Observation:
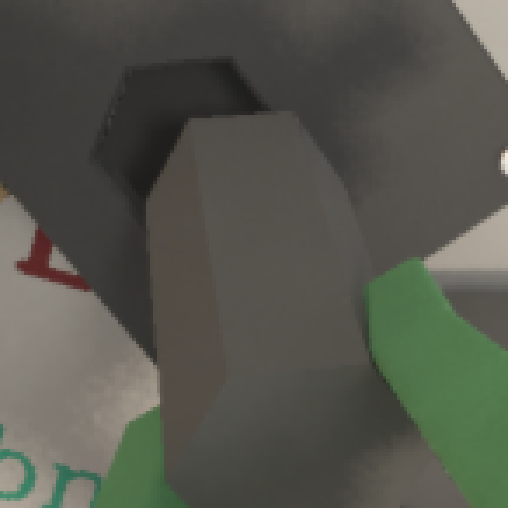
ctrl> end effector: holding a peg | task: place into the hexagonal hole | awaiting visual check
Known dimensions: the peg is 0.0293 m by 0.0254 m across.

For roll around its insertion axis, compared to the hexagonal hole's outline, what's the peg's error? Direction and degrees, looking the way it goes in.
Clockwise 4°
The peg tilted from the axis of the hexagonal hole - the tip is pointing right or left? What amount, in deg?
Left, 11°
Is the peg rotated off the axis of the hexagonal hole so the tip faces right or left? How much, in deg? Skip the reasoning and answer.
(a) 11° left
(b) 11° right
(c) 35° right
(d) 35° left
a
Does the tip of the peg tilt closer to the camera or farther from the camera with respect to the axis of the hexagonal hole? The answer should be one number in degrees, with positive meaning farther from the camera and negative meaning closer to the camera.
-9
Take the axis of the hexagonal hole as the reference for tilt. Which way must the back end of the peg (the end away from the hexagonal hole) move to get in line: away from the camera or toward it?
Toward it
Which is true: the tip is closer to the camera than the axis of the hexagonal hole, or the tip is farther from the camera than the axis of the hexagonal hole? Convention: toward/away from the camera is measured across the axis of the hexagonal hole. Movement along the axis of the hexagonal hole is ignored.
Farther
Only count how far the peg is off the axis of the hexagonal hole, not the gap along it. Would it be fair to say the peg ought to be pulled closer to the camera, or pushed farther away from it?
pulled
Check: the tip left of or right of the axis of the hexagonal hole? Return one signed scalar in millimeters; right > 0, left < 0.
10
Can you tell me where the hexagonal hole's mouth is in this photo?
[190, 149]
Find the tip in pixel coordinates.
[245, 194]
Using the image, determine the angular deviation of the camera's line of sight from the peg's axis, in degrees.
28°
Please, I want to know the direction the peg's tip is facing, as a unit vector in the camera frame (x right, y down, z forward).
[-0.13, -0.52, 0.85]
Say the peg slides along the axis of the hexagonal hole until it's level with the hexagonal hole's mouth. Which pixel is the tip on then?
[249, 173]
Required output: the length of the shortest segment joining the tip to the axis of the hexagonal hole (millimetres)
10 mm
